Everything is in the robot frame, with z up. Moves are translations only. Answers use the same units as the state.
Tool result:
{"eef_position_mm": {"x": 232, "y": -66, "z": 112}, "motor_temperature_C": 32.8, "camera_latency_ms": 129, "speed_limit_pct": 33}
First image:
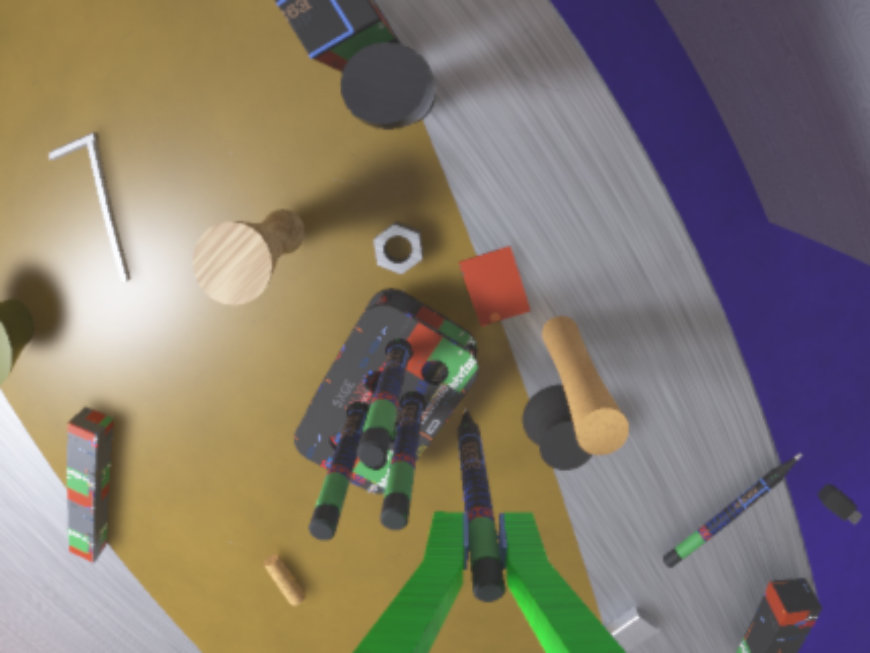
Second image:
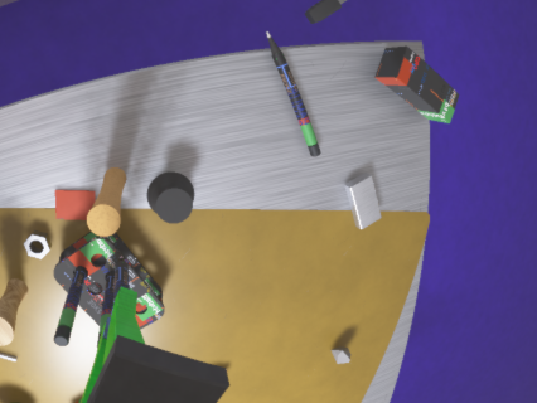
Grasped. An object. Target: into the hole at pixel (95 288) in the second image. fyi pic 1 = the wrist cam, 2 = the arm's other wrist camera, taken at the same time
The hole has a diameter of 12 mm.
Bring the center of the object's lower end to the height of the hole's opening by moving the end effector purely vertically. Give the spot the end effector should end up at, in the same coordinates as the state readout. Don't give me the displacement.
{"x": 232, "y": -66, "z": 105}
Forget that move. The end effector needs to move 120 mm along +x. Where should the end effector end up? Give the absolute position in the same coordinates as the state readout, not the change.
{"x": 352, "y": -66, "z": 112}
